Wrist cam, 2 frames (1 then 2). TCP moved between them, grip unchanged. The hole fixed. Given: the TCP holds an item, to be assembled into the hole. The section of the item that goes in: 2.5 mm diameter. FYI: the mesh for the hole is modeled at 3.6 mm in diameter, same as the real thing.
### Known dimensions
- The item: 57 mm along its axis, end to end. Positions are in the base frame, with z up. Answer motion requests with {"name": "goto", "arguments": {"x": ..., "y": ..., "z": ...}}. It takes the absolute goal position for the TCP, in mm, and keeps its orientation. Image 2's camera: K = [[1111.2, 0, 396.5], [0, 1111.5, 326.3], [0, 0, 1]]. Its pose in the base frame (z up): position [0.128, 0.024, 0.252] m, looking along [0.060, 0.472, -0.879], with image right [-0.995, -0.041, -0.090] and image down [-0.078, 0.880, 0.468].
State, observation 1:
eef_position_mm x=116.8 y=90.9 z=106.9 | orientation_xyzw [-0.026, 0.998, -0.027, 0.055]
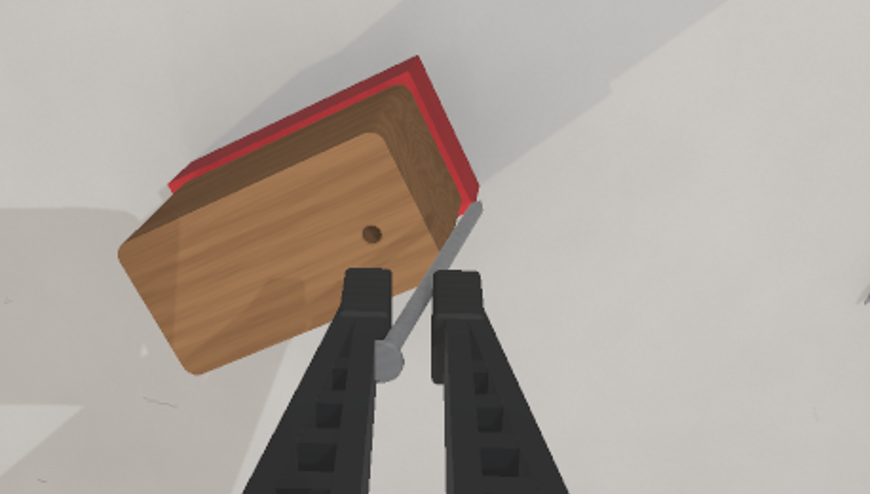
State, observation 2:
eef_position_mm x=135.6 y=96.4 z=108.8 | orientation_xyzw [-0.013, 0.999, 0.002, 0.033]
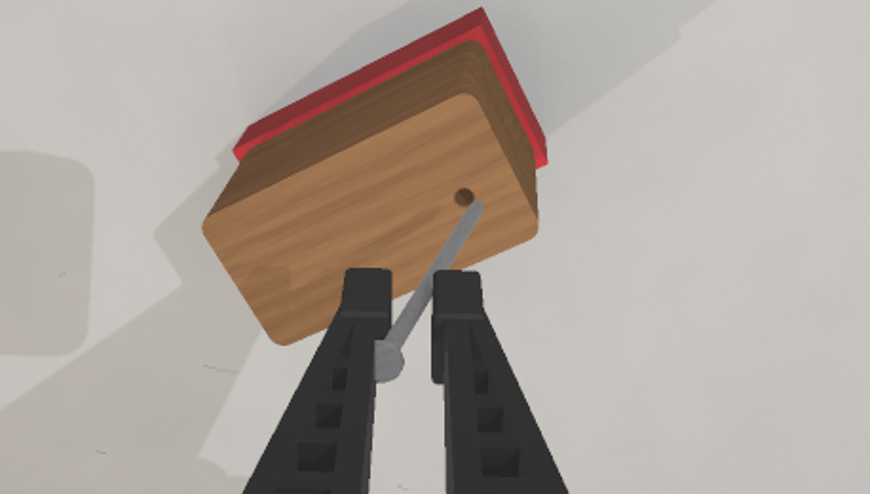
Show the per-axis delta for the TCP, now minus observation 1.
x=18.8 y=5.5 z=1.9
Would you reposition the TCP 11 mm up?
{"name": "goto", "arguments": {"x": 135.6, "y": 96.4, "z": 119.8}}
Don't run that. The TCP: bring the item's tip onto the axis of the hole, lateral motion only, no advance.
{"name": "goto", "arguments": {"x": 138.5, "y": 102.1, "z": 108.8}}
